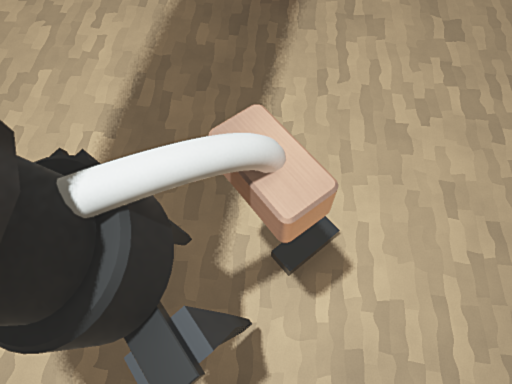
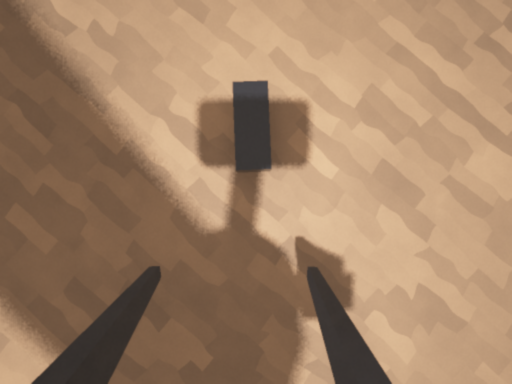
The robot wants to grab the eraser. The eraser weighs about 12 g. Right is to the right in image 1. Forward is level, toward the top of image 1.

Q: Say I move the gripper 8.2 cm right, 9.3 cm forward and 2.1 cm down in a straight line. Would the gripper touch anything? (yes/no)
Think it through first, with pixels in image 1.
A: Path of the gripper's tip: (215, 280) to (319, 181)
Height above the table: 4.1 cm to 2.0 cm
Nothing is in the way.
Answer: no
